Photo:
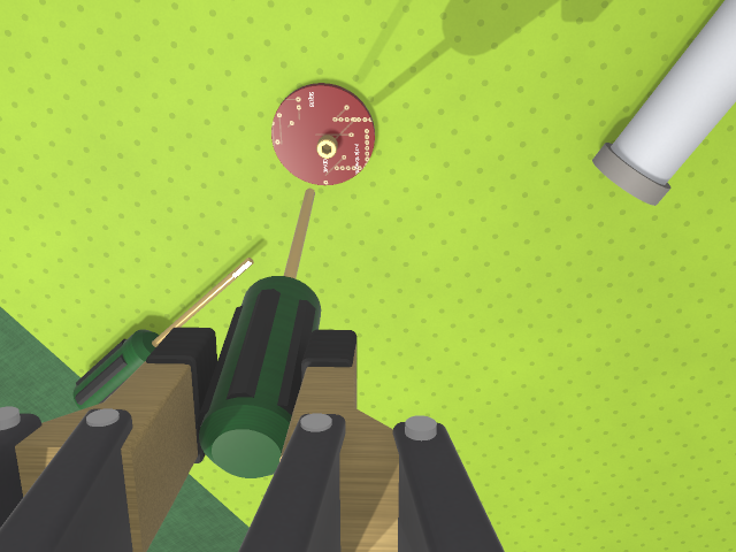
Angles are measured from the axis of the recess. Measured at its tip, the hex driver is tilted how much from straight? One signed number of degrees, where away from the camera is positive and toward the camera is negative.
-2°
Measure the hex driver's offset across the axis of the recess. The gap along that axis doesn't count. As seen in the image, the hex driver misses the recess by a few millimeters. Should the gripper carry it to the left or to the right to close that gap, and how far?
To the right, 1.3 mm
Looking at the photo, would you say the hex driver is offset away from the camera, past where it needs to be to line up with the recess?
Yes
